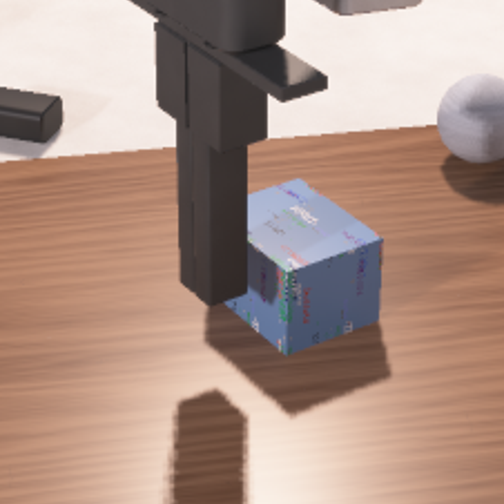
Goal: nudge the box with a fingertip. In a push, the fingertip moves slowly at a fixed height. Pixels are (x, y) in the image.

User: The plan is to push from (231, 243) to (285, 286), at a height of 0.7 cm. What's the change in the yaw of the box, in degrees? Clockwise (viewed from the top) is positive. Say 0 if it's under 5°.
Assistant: 0
